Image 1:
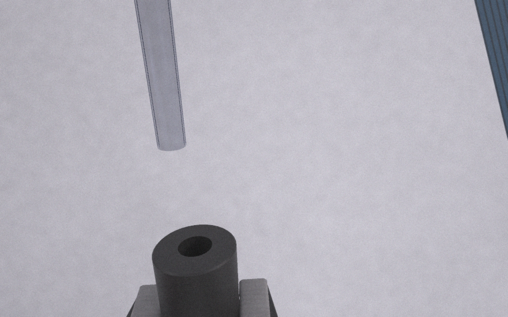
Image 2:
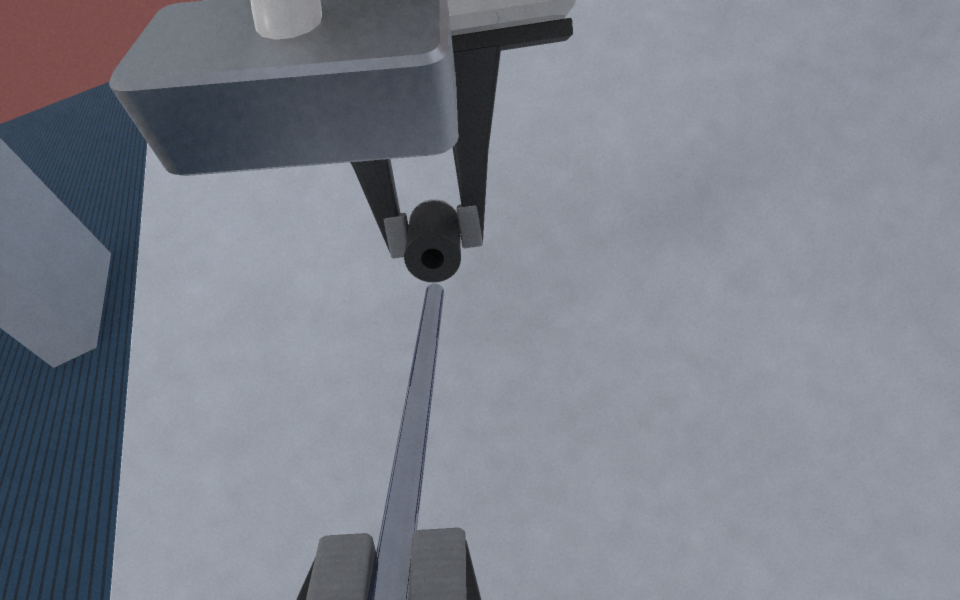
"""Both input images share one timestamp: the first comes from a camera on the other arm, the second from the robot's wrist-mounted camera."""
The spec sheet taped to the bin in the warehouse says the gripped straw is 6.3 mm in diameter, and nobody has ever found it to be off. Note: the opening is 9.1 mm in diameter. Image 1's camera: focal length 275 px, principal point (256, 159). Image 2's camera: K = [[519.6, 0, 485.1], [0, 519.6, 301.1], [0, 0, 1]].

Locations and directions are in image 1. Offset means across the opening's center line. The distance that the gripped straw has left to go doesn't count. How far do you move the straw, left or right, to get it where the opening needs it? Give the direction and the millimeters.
2.8 mm right
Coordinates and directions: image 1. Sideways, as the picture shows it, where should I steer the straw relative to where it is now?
Further right
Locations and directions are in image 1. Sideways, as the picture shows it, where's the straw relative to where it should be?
Too far left
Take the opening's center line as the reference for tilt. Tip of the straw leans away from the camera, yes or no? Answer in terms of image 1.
Yes
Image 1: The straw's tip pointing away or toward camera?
away
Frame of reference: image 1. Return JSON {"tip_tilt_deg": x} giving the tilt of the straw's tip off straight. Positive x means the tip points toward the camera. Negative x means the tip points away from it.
{"tip_tilt_deg": -7}
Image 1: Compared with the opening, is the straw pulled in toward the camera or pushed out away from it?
Pulled in
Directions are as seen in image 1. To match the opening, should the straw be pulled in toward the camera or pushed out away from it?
Pushed out
